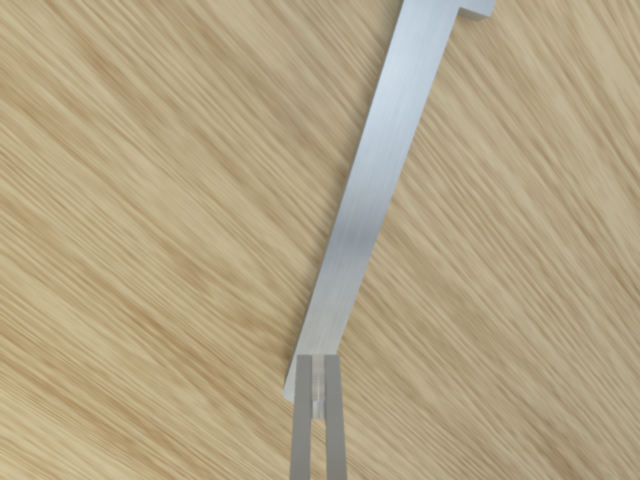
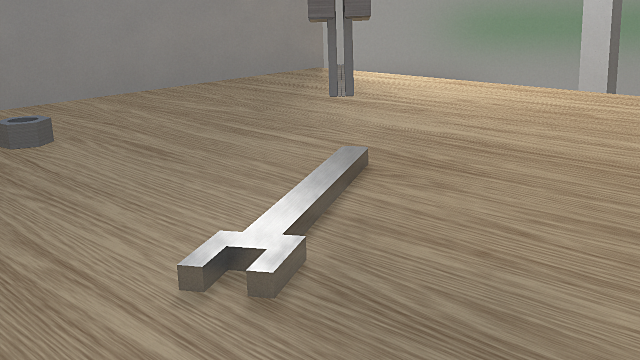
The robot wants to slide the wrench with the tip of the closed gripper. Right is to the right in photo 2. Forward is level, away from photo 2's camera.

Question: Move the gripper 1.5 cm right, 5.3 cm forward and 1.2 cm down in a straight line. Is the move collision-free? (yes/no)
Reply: yes
